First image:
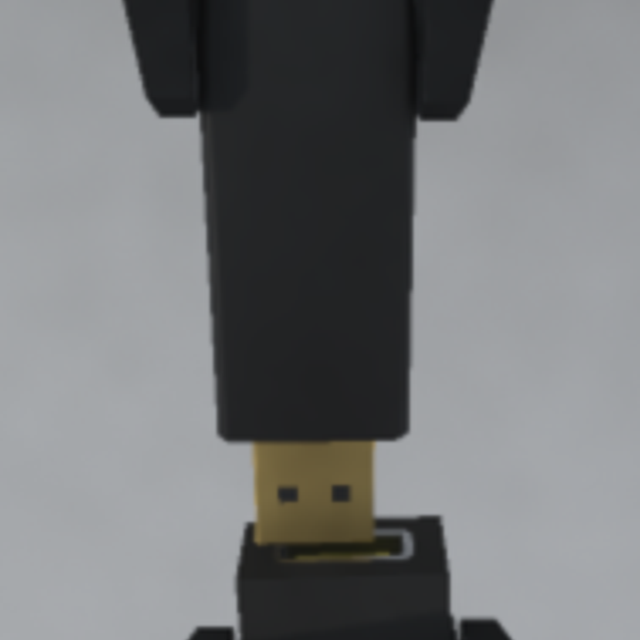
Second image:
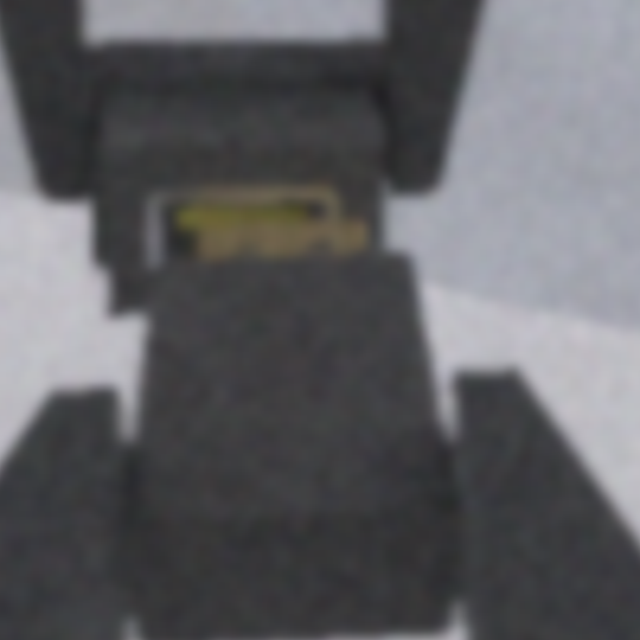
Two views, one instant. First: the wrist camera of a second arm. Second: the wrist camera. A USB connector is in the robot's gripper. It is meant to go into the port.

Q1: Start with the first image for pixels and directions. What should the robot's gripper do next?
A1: Roll the USB connector 2.4° clockwise, as seen from its tail end. Shift the USB connector 2.8 mm to the right and 1.3 mm toward the viewer. Then guide it straight in.
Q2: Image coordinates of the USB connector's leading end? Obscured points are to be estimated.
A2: [315, 534]
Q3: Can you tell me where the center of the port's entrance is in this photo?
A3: [343, 546]
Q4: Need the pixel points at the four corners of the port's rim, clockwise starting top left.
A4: [283, 537], [403, 533], [404, 555], [280, 559]
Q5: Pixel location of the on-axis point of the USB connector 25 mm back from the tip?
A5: [311, 299]
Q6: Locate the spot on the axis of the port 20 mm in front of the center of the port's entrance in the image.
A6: [334, 360]
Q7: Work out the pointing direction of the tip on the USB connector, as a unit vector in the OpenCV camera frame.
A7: [-0.01, 0.89, 0.46]
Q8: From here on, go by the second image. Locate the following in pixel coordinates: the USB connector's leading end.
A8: [283, 250]
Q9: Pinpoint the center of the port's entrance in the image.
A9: [244, 232]
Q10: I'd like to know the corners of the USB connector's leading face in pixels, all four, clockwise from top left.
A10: [200, 226], [362, 218], [364, 274], [204, 282]
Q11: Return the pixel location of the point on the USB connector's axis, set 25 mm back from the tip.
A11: [287, 380]
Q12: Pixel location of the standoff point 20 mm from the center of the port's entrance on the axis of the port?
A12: [253, 337]
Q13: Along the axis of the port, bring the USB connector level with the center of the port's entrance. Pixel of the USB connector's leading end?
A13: [282, 246]
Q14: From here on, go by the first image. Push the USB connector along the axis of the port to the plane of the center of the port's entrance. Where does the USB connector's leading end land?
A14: [315, 542]
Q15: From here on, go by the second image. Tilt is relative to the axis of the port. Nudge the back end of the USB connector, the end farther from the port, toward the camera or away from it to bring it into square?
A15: Away from it
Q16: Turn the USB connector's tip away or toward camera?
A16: toward
